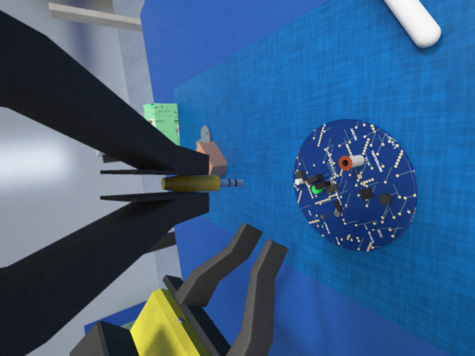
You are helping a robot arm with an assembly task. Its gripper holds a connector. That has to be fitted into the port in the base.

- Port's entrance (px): (345, 163)
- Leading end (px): (242, 182)
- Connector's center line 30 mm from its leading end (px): (181, 183)
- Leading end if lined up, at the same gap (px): (243, 183)
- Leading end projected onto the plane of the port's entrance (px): (344, 162)

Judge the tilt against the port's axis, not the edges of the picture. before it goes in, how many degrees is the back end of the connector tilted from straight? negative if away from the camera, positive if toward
+4.2°

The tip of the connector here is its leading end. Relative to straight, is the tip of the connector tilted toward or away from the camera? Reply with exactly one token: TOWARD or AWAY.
AWAY

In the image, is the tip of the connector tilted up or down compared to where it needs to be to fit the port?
down

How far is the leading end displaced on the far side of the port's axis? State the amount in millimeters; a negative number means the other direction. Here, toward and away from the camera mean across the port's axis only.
0.7
